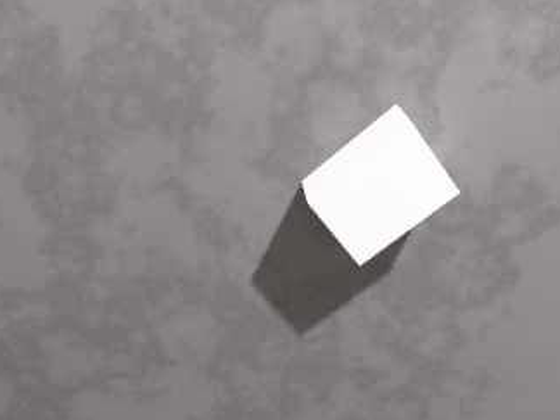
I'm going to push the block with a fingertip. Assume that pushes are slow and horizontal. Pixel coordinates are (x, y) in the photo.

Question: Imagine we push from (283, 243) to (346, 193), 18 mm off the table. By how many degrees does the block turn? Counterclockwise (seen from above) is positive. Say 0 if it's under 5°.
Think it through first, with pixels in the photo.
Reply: In the photo, it goes mostly right.
The center of mass is at (377, 186). Projected to the push's height, it's at (379, 190).
The push's line passes above the center of mass.
Pushing right, above the center of mass, turns it clockwise.
Answer: -16
